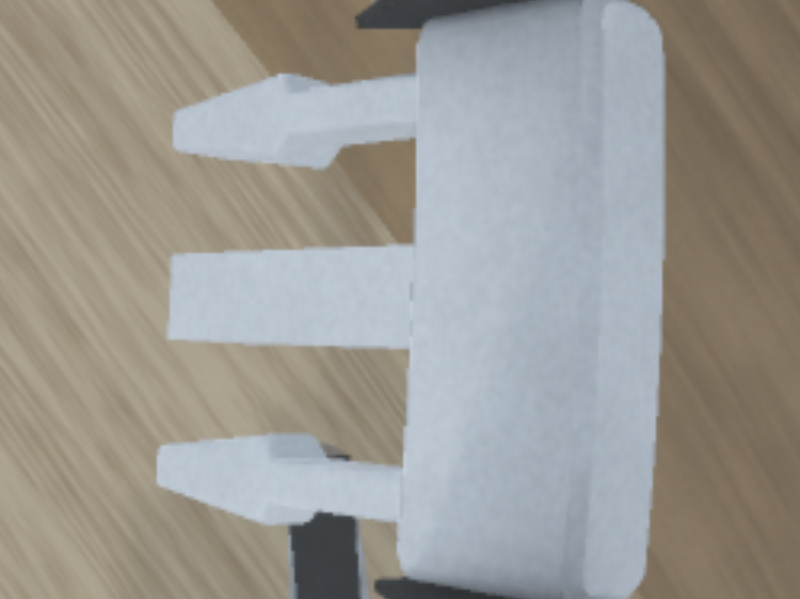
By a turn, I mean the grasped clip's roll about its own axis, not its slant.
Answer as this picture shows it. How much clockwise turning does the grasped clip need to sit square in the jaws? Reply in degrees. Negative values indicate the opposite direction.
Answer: -5

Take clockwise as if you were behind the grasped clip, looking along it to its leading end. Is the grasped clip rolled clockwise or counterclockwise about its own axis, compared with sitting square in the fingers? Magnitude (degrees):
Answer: 5° clockwise
